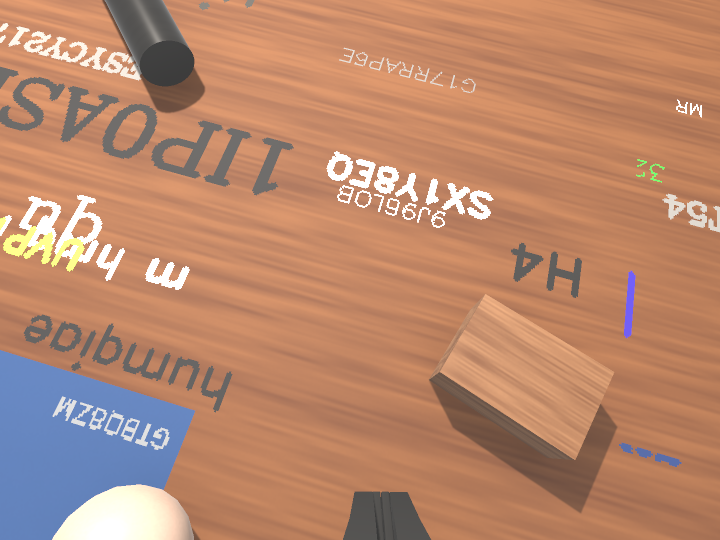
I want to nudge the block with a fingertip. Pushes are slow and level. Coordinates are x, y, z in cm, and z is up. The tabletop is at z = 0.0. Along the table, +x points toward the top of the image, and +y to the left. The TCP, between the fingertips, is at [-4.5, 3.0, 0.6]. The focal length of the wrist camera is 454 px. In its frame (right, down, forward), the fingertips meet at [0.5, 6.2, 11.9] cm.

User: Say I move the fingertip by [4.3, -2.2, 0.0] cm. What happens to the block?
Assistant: It slides, and turns clockwise by about 35° (seen from above).
